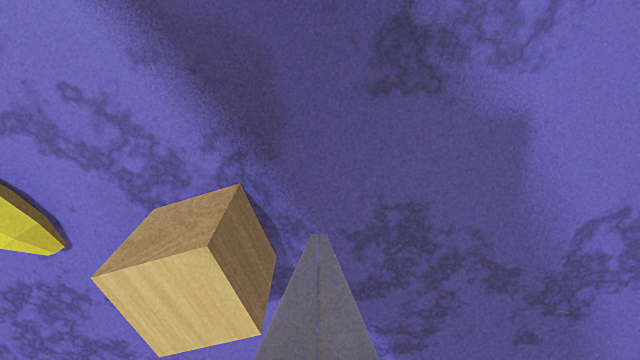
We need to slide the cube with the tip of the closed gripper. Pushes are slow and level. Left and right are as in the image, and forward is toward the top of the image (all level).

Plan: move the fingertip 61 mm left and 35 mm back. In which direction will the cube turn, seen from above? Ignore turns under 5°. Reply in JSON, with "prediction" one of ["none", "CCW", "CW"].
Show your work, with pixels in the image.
The push goes from [318, 237] to [195, 295].
In the image, it goes mostly left.
The center of mass is at [201, 265]. Projected to the push's height, it's at [184, 298].
The push's line passes through the center of mass.
Pushing left, through the center of mass, slides it with almost no turn.
Answer: {"prediction": "none"}
